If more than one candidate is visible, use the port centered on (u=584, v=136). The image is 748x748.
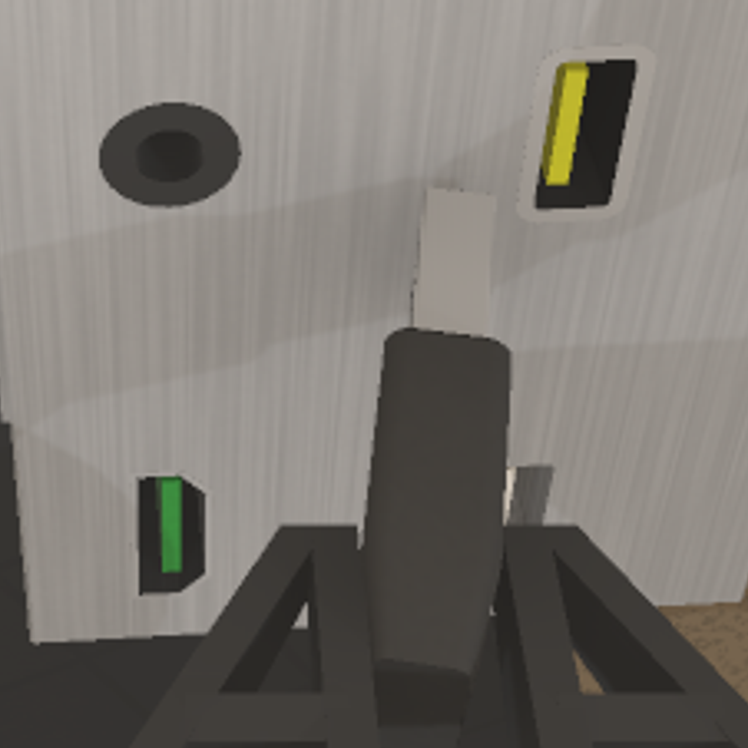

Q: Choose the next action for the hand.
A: Swing the held USB stick's tail end 14.0 degrees to the right, pivoting on its tip. Shift the held USB stick 10.0 mm to the right and 5.7 mm toward the viewer. Then slide it straight in.
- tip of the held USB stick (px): (451, 250)
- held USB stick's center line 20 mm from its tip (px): (430, 514)
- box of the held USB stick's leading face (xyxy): [409, 183, 497, 312]
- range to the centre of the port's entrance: 12.2 cm
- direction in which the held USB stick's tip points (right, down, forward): [0.17, -0.69, 0.71]
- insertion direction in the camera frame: [-0.07, -0.64, 0.77]
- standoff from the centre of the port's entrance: 1.0 mm
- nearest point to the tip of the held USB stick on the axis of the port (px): (587, 147)
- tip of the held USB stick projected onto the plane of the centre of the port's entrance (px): (449, 238)
